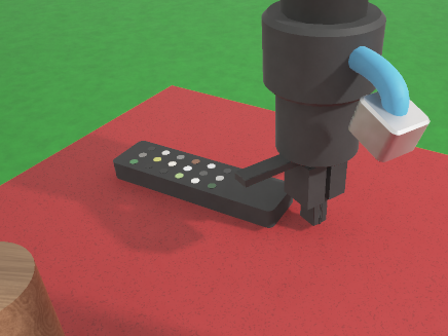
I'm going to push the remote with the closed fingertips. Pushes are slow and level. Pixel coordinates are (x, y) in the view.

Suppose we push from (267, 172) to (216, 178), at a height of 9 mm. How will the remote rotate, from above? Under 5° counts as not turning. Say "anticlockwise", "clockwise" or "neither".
clockwise
